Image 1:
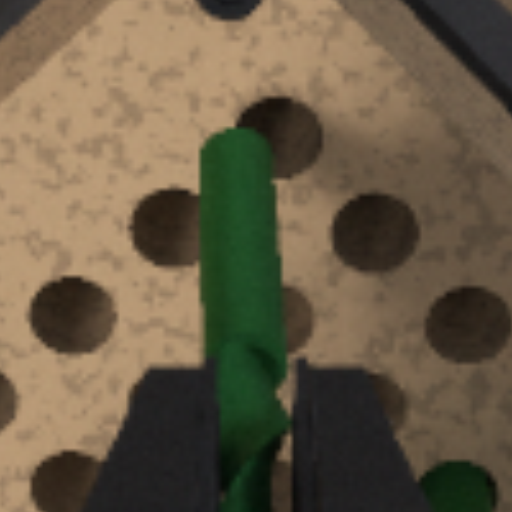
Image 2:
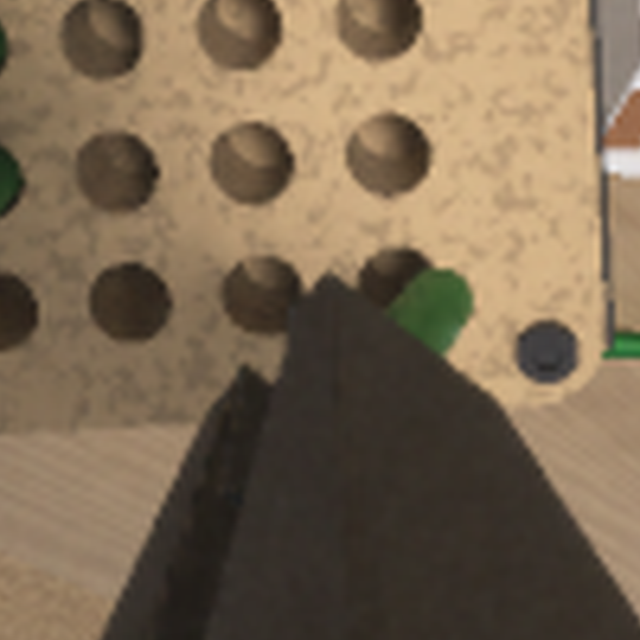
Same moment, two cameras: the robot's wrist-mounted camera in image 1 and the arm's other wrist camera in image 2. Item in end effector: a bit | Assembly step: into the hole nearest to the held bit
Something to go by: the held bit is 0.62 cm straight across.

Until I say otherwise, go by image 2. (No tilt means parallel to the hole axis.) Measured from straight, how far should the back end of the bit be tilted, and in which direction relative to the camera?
4°, away from the camera

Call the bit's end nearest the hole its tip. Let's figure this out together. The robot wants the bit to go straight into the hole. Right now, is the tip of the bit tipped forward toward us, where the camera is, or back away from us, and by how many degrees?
Back away from us, 4 degrees.

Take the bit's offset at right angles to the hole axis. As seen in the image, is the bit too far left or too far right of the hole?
Too far right

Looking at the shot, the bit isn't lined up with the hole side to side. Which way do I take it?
Left

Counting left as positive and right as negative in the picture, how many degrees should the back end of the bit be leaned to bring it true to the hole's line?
-8°

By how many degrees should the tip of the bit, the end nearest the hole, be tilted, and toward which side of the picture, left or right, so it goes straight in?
8° to the left

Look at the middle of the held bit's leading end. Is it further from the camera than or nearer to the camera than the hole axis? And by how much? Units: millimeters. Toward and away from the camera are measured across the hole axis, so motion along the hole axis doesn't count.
Nearer, 1.8 mm
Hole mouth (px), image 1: [278, 138]
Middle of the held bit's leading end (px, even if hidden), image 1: [235, 155]
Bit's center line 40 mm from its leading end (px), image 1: [249, 467]
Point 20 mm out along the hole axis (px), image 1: [282, 236]
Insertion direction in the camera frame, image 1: [-0.01, -0.35, 0.94]
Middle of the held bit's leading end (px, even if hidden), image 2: [440, 300]
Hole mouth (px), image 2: [398, 287]
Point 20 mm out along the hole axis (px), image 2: [390, 351]
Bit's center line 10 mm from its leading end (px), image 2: [423, 323]
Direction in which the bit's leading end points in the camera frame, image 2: [0.19, -0.18, 0.96]
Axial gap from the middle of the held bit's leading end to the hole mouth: 9.0 mm
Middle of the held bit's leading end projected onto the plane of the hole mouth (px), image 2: [442, 273]
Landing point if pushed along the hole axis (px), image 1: [235, 114]

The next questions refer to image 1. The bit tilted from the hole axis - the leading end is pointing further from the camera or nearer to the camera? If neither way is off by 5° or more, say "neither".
Nearer

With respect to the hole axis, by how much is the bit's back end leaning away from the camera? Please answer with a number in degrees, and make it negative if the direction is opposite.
8

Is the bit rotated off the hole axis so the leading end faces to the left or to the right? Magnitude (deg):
Left, 1°
